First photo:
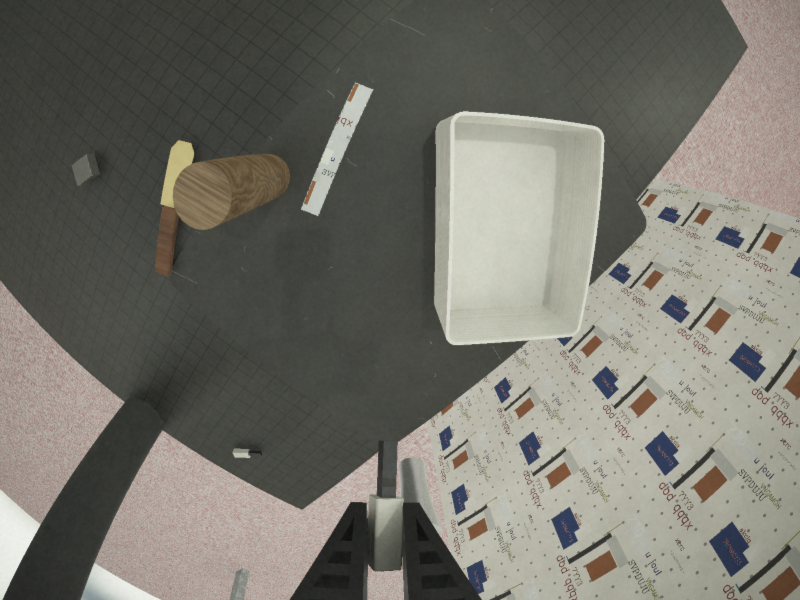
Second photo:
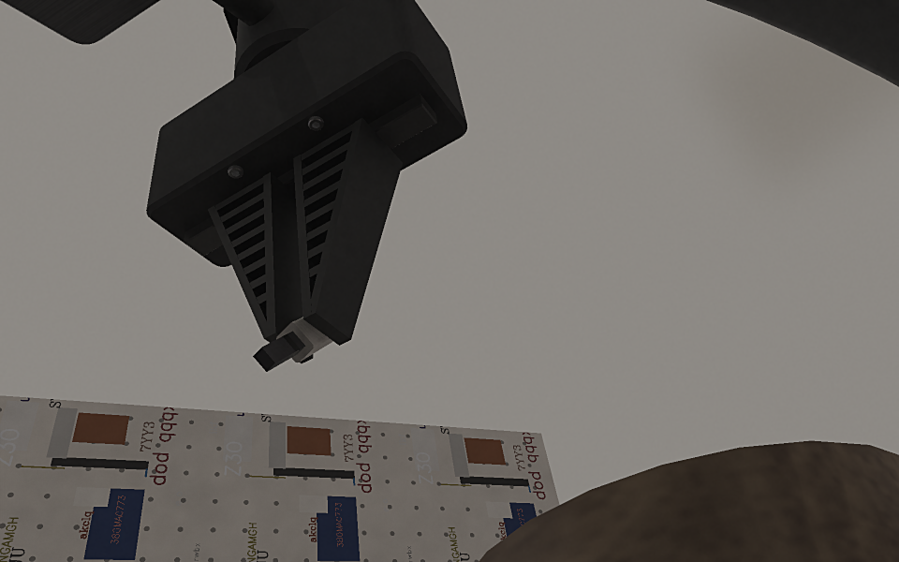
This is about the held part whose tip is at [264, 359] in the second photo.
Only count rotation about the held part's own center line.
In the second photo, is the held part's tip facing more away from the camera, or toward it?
toward

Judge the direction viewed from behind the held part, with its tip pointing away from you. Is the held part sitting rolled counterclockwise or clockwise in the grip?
clockwise

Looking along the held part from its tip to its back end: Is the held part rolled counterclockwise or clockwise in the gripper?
counterclockwise

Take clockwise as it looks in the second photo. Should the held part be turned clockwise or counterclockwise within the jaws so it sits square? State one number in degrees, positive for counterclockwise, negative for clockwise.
-16

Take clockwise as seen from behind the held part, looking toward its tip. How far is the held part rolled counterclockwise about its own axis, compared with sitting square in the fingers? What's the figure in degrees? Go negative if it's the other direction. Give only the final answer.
-16
